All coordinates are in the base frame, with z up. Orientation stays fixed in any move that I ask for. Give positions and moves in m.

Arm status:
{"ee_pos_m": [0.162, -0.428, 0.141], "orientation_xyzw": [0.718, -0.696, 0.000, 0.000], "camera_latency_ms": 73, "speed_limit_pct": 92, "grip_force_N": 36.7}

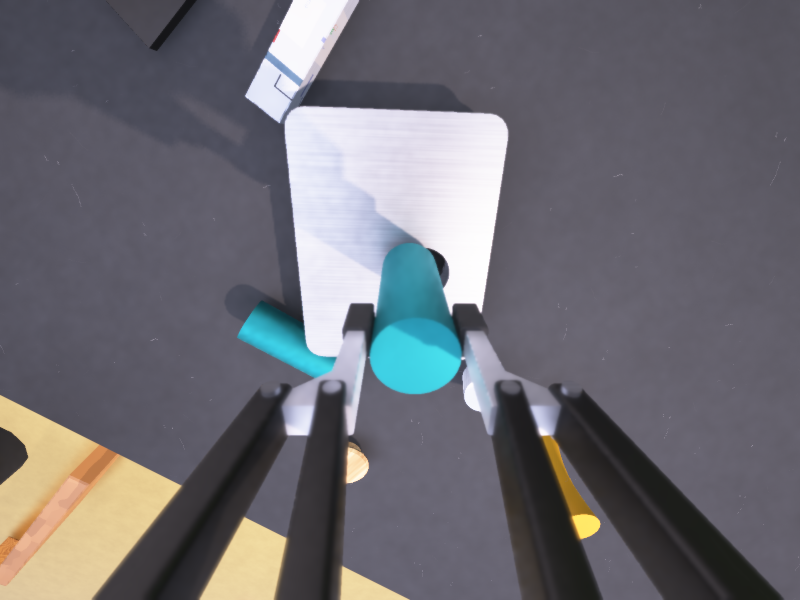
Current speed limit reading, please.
92%
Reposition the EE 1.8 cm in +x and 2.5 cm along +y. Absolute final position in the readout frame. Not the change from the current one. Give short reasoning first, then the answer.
Now at [0.162, -0.428, 0.141]
Move by [0.018, 0.025, 0.000]
x: 0.162 + 0.018 = 0.180
y: -0.428 + 0.025 = -0.403
z: 0.141 + 0.000 = 0.141
So: [0.180, -0.403, 0.141]
